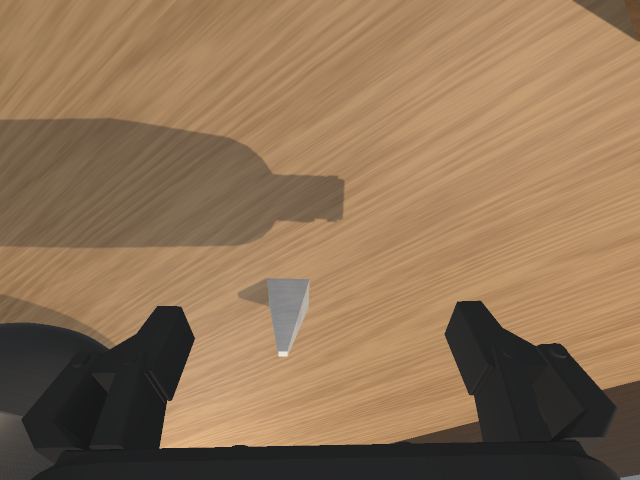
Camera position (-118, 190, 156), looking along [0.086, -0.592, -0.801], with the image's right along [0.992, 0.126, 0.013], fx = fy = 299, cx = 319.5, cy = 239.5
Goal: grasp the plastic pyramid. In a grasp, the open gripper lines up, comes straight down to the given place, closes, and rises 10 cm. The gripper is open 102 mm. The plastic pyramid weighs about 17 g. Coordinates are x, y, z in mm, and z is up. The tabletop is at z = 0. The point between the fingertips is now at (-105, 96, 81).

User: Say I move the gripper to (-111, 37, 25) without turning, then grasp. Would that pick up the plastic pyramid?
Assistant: Yes.

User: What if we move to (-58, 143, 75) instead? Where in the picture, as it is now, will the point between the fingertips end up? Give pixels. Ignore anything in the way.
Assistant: (480, 224)

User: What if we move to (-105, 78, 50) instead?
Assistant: (314, 292)

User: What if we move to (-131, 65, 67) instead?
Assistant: (258, 335)

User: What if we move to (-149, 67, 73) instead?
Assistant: (216, 340)

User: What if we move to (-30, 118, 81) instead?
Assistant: (527, 297)

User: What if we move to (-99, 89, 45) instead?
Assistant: (328, 273)

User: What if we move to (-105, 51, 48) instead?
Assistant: (309, 323)

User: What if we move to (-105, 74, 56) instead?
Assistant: (313, 308)
